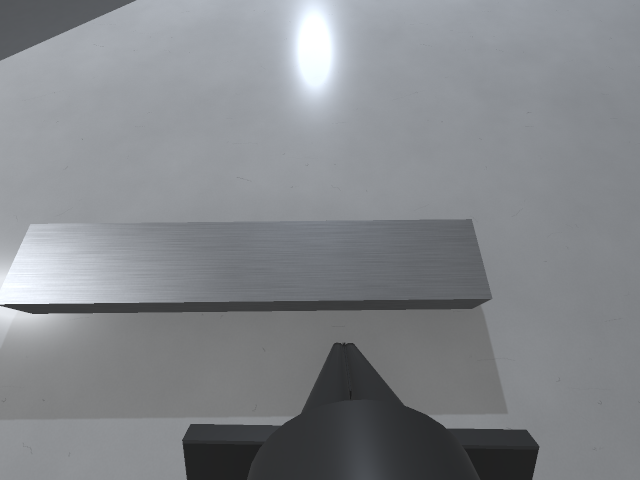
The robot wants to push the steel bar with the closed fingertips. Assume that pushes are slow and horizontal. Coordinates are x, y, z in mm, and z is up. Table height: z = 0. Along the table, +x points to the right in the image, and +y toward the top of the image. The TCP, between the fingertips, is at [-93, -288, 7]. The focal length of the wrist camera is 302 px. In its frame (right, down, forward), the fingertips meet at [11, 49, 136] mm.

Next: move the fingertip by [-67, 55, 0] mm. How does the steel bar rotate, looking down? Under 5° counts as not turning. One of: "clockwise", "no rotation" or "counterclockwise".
no rotation

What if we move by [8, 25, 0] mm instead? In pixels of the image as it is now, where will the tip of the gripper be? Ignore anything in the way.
[359, 293]
